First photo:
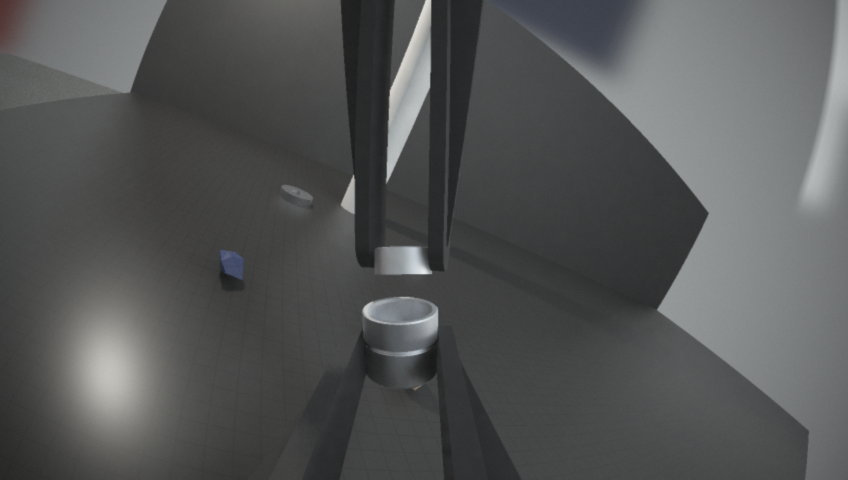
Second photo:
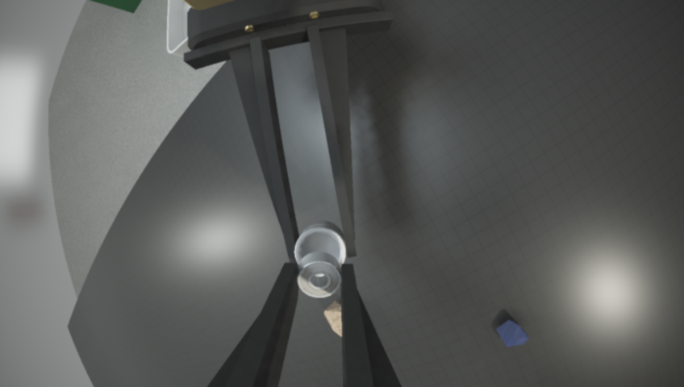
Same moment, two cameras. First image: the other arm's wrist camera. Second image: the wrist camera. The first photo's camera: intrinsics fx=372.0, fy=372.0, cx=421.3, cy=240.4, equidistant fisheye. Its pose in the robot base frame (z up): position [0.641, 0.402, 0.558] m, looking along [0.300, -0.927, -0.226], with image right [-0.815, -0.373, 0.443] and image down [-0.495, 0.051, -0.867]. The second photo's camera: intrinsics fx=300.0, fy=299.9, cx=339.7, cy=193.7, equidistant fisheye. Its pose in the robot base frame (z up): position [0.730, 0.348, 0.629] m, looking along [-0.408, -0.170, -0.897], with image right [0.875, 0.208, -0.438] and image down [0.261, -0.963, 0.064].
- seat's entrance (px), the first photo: (400, 308)
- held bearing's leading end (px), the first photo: (403, 274)
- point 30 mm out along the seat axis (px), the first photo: (398, 216)
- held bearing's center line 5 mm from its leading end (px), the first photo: (403, 259)
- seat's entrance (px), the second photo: (320, 252)
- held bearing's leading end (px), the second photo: (319, 269)
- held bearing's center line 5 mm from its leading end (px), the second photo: (319, 276)
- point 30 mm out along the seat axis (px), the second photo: (316, 272)
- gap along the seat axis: 10 mm
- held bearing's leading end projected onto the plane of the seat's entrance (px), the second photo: (320, 263)
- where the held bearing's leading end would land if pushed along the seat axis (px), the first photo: (403, 303)
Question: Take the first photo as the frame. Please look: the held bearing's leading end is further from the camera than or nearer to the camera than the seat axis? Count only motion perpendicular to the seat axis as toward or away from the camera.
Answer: further
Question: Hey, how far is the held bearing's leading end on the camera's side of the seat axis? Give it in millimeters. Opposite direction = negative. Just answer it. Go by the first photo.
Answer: -5
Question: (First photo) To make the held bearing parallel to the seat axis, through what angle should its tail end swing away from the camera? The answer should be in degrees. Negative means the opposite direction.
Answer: -15
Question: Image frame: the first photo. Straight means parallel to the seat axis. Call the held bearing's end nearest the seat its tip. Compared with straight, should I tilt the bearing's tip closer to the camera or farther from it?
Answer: Farther from the camera.
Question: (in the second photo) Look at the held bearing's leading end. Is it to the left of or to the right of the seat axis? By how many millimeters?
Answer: right, 1 mm
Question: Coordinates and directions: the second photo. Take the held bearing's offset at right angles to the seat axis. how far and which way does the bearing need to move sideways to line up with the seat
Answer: 1 mm left
